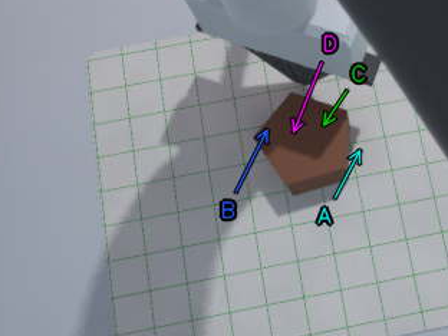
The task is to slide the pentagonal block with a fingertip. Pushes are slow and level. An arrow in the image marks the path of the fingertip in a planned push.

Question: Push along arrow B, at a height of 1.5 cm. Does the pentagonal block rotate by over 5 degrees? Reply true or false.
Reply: true
